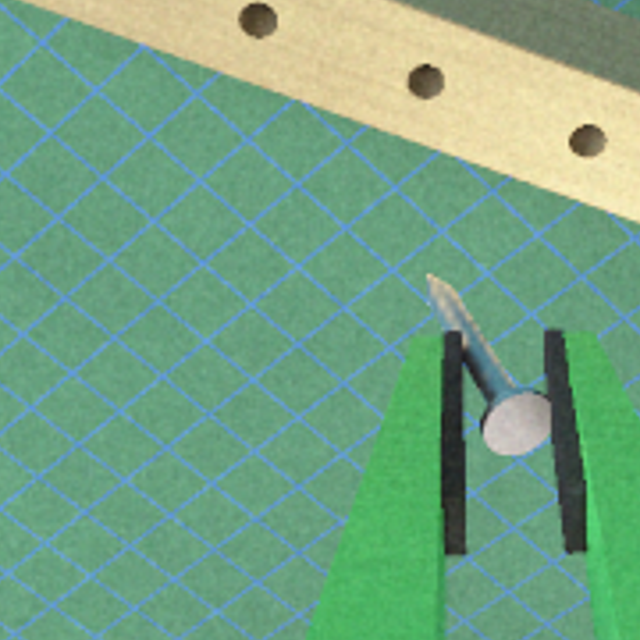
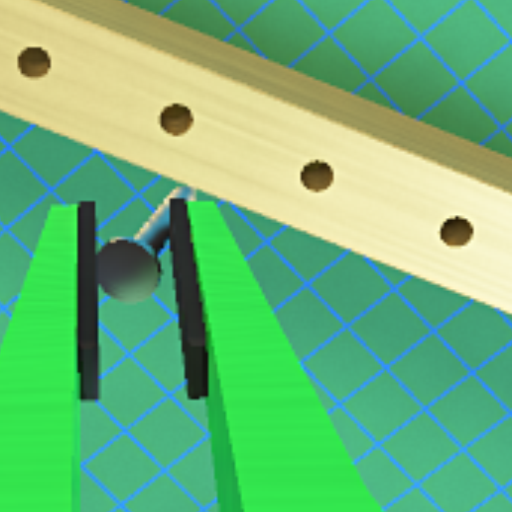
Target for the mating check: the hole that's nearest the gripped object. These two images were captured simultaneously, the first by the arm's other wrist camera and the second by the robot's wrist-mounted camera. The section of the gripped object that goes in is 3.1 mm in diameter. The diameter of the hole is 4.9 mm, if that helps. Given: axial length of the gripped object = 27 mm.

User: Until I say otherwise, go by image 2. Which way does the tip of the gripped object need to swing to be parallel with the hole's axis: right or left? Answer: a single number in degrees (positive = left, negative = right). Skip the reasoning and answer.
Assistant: 18
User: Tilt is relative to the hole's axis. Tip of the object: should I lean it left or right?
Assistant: Left.
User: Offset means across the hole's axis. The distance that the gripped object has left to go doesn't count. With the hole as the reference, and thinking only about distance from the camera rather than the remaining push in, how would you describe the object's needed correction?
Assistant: Further from the camera
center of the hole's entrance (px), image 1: (426, 82)
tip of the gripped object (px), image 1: (427, 274)
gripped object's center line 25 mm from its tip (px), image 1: (513, 414)
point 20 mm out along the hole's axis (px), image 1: (425, 157)
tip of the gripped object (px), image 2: (192, 186)
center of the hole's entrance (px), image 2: (176, 119)
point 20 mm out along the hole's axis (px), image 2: (184, 162)
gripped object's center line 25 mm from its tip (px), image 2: (130, 265)
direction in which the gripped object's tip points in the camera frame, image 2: [0.36, -0.22, 0.91]
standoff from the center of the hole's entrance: 39.5 mm
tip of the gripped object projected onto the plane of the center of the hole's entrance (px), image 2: (174, 97)
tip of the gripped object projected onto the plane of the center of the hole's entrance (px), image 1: (429, 106)
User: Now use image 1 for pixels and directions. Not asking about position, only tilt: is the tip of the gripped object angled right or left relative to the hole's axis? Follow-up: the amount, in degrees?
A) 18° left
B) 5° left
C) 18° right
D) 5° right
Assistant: A
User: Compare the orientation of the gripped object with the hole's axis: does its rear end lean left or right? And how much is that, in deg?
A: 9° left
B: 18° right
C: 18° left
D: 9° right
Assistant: B
